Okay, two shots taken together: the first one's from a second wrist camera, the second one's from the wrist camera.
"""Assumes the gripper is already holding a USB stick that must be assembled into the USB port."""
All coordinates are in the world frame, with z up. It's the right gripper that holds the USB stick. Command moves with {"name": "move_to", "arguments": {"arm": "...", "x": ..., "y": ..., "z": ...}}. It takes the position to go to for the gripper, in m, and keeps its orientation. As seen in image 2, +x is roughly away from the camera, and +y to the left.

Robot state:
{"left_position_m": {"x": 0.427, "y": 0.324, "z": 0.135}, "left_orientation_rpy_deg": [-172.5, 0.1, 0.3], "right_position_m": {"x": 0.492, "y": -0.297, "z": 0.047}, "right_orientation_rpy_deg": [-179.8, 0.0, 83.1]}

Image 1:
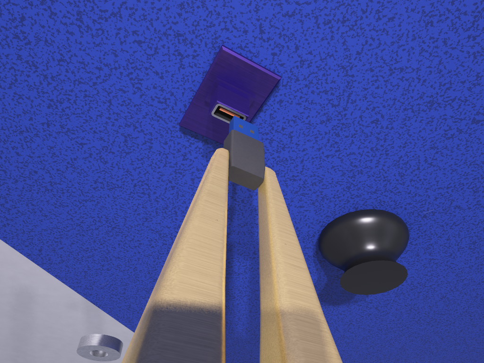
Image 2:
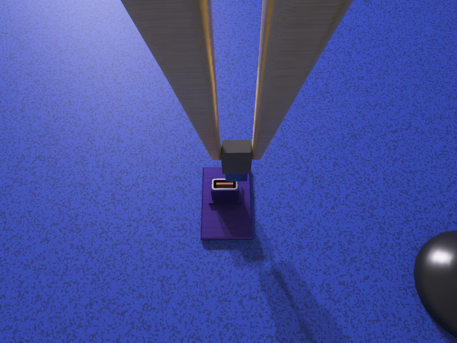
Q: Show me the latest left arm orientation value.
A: [-172.5, 0.1, 0.3]

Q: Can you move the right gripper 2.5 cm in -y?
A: {"name": "move_to", "arguments": {"arm": "right", "x": 0.492, "y": -0.322, "z": 0.047}}

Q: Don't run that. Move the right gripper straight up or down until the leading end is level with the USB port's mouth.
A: {"name": "move_to", "arguments": {"arm": "right", "x": 0.492, "y": -0.297, "z": 0.043}}
